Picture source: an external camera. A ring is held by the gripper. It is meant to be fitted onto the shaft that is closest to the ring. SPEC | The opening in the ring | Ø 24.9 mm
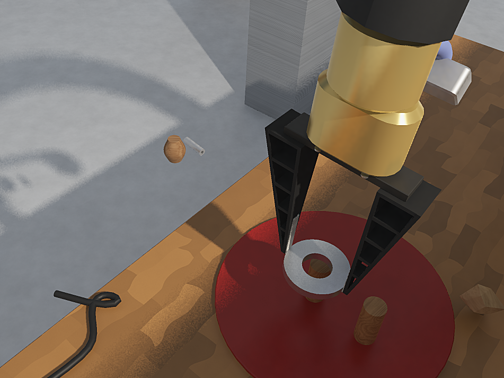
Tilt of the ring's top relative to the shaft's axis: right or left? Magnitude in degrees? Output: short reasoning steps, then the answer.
Bottom at [315, 271]
10 mm back along its center line: [317, 263]
If it were straight, that would be at [317, 263]
The difference has a component of 0.7 px right
At about 1.27 px/mm, that's 0.7 / 1.27 = 0.6 mm
Its top leans asin(0.6 / 10) = 3° that way, so its bottom points left
So: 3° right
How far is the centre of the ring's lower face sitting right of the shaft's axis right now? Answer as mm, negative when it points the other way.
-3.3
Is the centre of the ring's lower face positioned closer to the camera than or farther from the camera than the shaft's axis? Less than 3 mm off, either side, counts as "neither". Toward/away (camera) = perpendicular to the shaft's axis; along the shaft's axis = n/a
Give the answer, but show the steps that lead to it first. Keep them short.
Bottom at [315, 271], shaft at [321, 264]
Gap along the axis ≈ 8.4 mm
Pushed straight on, it lands at [314, 277]
Its miss has a component of 14.9 px closer to the camera
Scale that way ≈ 0.94 px/mm
Offset = 14.9 / 0.94 = 15.9 mm
So: Closer
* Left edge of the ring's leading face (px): [283, 262]
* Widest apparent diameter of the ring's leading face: 67 px
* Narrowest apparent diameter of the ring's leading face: 53 px
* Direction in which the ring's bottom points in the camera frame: [-0.13, 0.70, 0.70]
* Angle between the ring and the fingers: 0°
